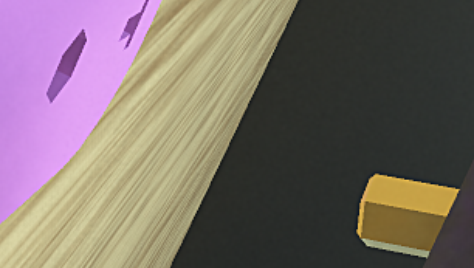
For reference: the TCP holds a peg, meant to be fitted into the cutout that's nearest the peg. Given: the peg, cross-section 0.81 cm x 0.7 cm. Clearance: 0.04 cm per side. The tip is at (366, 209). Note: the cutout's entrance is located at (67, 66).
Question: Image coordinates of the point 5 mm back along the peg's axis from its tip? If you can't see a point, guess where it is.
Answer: (411, 217)

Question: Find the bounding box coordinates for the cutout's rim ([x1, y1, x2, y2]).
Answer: [46, 29, 86, 102]

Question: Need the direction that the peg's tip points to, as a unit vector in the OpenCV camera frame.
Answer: [-0.97, -0.17, 0.20]

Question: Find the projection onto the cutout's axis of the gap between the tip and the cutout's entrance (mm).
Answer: 34 mm

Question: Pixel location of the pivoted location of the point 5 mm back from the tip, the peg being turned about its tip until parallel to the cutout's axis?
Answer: (407, 229)

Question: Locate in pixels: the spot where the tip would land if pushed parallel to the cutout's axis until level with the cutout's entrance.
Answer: (70, 64)

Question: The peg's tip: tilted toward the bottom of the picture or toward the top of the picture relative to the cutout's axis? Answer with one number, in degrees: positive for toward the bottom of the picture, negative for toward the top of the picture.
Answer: 15.0

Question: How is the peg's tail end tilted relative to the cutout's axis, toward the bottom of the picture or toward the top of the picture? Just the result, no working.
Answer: Up

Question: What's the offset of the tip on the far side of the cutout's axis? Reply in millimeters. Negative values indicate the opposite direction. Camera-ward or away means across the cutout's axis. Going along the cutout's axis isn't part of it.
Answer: 1

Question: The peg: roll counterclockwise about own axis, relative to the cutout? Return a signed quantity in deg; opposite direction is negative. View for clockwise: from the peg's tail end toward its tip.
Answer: 0.5

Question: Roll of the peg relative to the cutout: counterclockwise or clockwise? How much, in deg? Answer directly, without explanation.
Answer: Counterclockwise, 0.5°

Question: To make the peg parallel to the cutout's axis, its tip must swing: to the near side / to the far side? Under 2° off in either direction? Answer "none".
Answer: Near side
